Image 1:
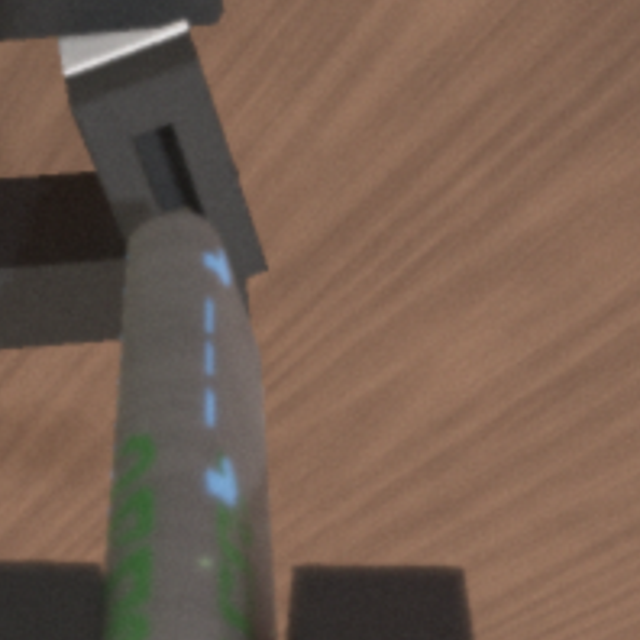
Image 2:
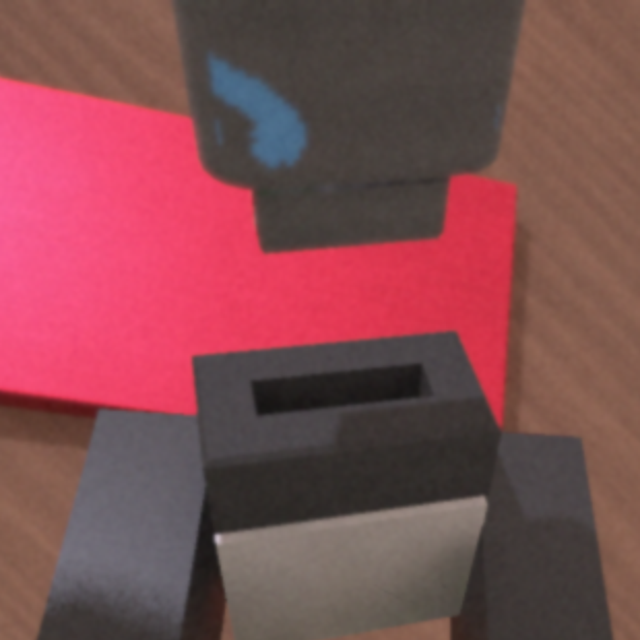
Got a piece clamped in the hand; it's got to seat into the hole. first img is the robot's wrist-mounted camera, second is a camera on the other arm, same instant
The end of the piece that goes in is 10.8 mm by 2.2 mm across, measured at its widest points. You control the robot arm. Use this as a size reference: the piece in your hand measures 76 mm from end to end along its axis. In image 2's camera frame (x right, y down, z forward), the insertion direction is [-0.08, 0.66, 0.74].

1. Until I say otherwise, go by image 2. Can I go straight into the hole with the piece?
Not yet. Swing the piece's tail end 8° away from the viewer, pivoting on its leading end. Then slide it straight in.
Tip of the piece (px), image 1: (197, 268)
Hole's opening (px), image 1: (176, 196)
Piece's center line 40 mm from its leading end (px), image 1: (196, 618)
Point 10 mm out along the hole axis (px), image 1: (191, 253)
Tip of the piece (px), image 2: (350, 235)
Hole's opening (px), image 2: (342, 388)
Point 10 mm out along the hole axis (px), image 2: (343, 261)
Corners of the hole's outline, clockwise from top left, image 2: (249, 380), (421, 362), (434, 396), (256, 416)
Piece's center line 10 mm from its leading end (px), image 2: (351, 66)
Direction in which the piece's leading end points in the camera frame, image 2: [-0.09, 0.55, 0.83]
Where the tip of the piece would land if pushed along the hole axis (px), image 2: (348, 387)
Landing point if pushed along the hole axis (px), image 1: (178, 200)
